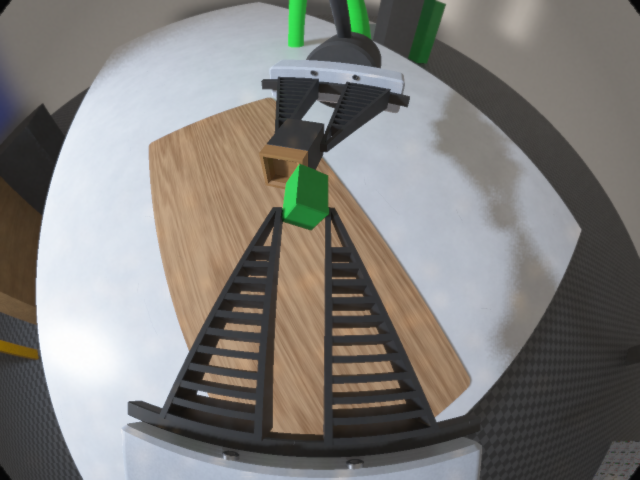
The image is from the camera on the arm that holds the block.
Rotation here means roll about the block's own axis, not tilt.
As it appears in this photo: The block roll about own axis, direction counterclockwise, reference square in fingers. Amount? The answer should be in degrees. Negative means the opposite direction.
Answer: -29.8
